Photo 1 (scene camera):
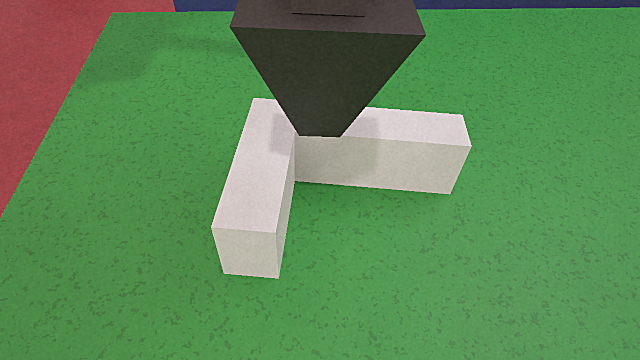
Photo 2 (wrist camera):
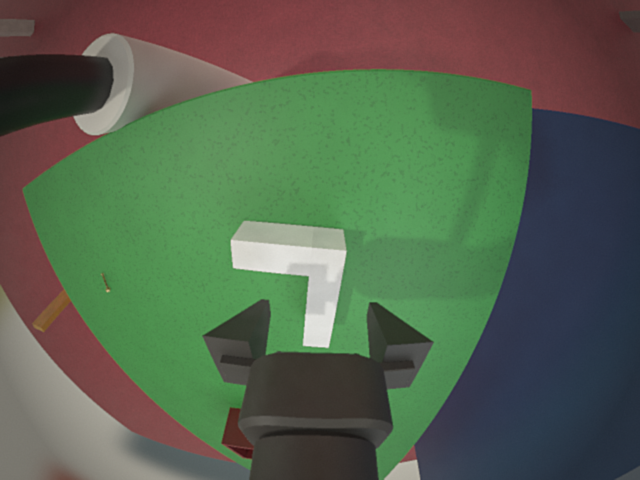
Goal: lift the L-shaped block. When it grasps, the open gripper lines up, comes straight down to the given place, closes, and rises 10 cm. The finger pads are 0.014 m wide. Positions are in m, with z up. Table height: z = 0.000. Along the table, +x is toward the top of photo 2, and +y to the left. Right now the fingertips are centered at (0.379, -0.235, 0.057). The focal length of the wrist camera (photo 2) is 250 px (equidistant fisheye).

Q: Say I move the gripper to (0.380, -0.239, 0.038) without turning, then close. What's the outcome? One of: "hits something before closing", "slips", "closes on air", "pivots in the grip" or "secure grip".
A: closes on air

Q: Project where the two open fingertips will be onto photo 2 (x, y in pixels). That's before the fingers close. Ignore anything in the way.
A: (279, 289) and (369, 291)

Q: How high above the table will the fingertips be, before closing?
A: 0.038 m

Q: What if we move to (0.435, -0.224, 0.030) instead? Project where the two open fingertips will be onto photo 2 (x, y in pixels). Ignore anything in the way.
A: (252, 214) and (353, 216)

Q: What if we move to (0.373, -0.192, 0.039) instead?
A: (221, 293) and (304, 298)

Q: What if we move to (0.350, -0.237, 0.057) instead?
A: (276, 334) and (364, 337)

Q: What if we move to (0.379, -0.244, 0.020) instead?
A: (289, 276) and (372, 278)
